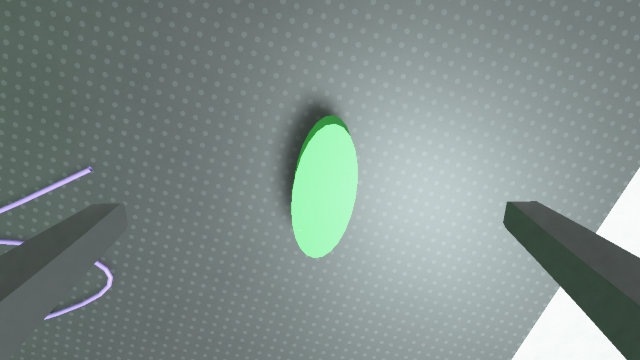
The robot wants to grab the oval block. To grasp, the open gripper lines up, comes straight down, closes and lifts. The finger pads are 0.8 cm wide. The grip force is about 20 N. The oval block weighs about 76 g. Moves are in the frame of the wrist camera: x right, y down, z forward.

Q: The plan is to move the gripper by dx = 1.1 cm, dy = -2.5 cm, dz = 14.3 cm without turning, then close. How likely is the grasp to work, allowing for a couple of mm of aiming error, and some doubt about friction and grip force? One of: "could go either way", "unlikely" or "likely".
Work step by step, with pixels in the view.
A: Open fingertips: [253, 156] and [417, 155]
Their height above the table: 2.2 cm
Way in: clear.
The fingers overlap it by 0.5 cm from their tips.
Width at the pads: 3.6 cm
Once gripped, the pads press on it about 15° from head-on.
Weight: about 76 g
Center of mass: [323, 187], 2.5 cm horizontally from the middle of where it's gripped
The pads can hold that.
Answer: likely

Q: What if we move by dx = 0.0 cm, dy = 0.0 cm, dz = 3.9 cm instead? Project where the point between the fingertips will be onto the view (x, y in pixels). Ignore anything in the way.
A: [317, 204]

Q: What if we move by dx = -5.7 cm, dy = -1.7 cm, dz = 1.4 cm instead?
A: [137, 156]

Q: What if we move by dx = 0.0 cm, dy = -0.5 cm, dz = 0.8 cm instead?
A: [316, 195]

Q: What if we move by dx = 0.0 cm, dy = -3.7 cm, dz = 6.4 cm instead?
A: [317, 117]
